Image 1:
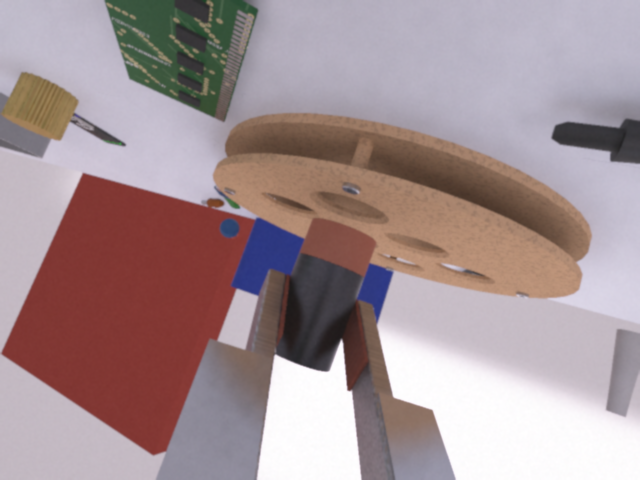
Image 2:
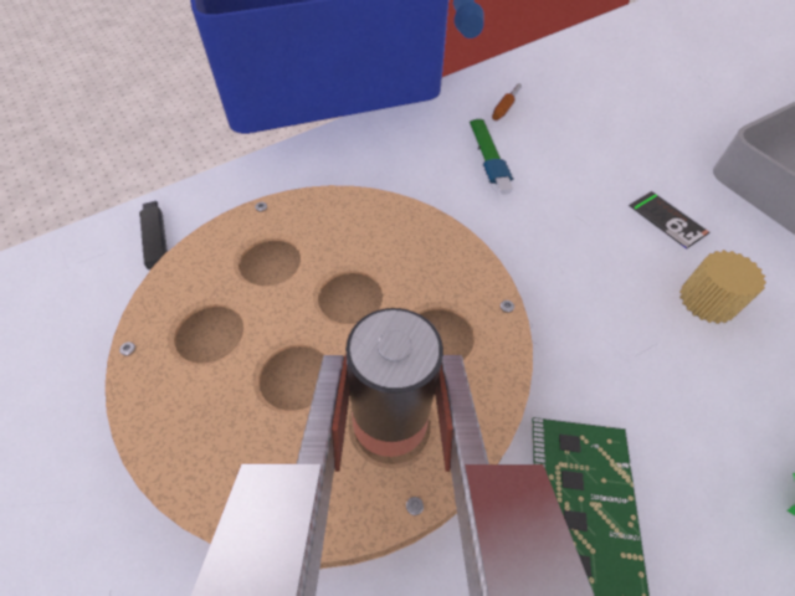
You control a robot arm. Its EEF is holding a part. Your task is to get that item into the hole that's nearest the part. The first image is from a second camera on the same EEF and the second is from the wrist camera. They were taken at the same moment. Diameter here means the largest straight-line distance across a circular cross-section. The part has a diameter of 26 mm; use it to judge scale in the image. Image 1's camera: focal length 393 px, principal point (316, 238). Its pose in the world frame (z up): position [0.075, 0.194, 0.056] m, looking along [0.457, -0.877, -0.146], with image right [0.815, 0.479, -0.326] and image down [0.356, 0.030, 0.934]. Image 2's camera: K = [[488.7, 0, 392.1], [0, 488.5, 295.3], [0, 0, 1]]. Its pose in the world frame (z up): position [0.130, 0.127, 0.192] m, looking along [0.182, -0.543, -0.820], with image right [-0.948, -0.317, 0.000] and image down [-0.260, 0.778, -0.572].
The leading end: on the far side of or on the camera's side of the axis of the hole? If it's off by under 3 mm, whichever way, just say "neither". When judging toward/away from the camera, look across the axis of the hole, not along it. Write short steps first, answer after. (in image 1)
Image 1: leading end at (344, 230), hole at (348, 208)
Image 2: leading end at (390, 419), hole at (392, 423)
Let g be the gap along the axis, d the offset away from image 1's camera, and s the offset to the right in image 1
s ≈ 1.2 mm
In image 1 it looks 8.4 mm out along the axis: 0.97 g + 0.24 d = 8.4
In image 2 it looks 1.3 mm out along the axis: 0.35 g + 0.92 d - 0.2 s = 1.3
Solving: g = 9.1 mm, d = -1.8 mm
=> neither
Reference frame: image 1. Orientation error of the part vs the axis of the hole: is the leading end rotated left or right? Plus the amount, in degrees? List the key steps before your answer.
Leading end at (344, 230)
50 mm back along its center line: (296, 358)
If it were straight, that would be at (300, 360)
The difference has a component of 4.5 px left
At about 2.77 px/mm, that's 4.5 / 2.77 = 1.6 mm
Its rear end leans asin(1.6 / 50) = 2° that way, so its leading end points right
=> 2° right
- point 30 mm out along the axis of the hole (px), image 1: (323, 282)
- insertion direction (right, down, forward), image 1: [0.33, -0.93, 0.15]
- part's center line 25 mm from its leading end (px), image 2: (392, 388)
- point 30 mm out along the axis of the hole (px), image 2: (392, 389)
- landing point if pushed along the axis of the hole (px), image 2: (390, 428)
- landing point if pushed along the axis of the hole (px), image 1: (351, 208)
